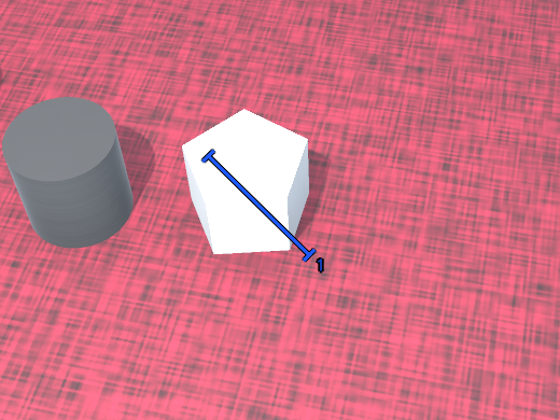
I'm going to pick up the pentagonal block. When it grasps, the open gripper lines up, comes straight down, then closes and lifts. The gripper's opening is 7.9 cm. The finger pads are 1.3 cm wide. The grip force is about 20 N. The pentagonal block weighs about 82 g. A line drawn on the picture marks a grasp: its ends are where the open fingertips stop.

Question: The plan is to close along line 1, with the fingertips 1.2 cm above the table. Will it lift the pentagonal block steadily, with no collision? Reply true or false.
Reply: true
